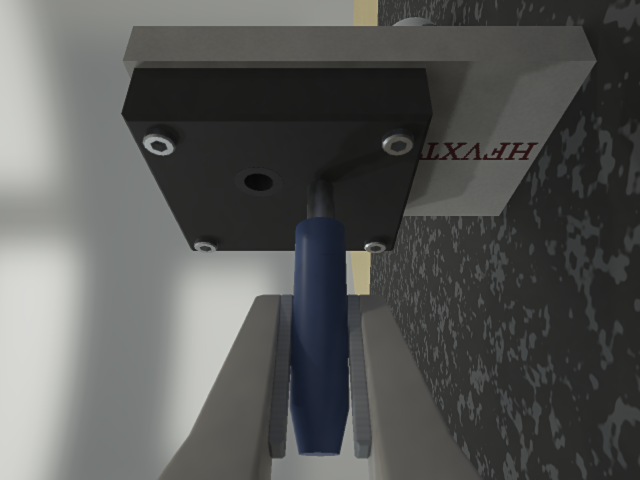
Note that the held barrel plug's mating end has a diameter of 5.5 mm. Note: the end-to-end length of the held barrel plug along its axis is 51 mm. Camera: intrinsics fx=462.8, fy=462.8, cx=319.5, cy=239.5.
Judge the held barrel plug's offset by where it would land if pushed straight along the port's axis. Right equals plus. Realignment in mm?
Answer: -13.0 mm
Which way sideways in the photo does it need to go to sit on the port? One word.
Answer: left
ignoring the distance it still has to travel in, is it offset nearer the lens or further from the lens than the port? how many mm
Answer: nearer the lens, 1.8 mm
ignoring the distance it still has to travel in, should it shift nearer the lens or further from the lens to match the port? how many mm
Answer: further from the lens, 1.8 mm
